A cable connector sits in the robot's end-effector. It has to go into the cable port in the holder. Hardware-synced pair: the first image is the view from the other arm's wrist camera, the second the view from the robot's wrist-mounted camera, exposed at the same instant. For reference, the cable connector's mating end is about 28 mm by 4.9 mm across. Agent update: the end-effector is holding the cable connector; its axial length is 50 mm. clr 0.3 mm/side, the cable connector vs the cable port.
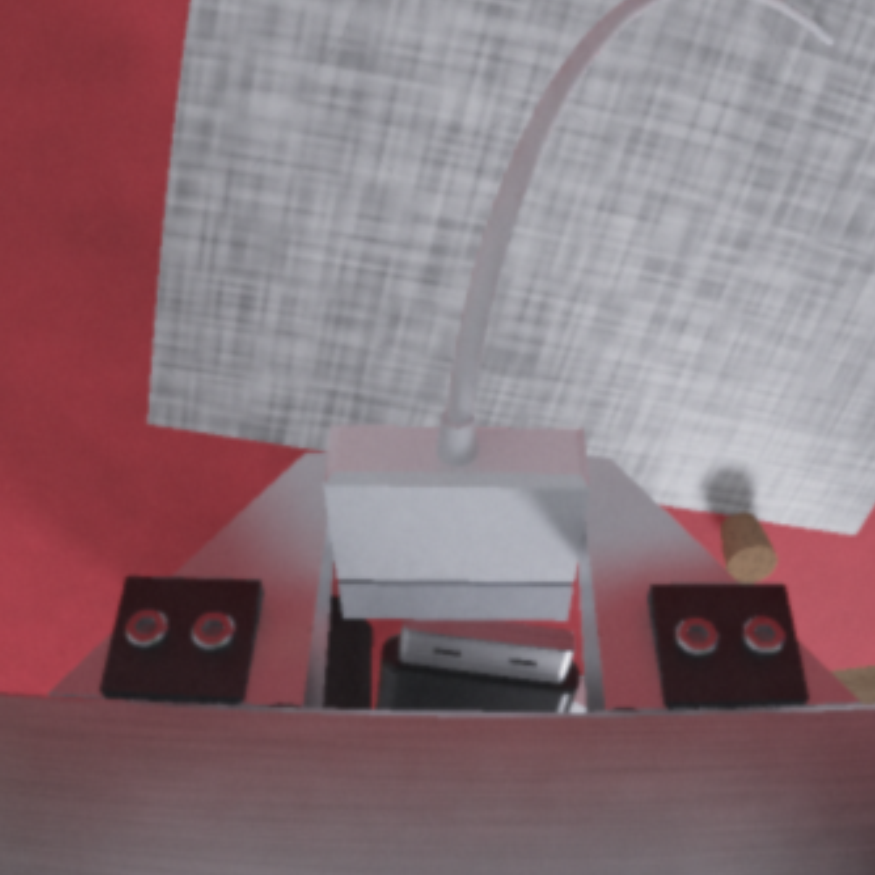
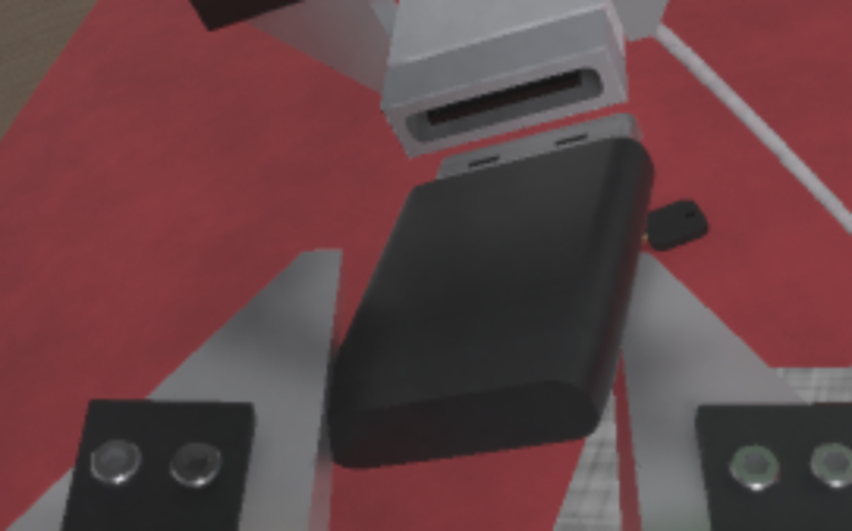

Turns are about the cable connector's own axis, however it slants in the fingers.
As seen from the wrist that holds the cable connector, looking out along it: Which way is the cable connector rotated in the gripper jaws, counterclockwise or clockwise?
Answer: counterclockwise

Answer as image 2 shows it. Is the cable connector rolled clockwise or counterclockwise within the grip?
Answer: counterclockwise

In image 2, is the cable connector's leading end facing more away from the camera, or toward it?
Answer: away
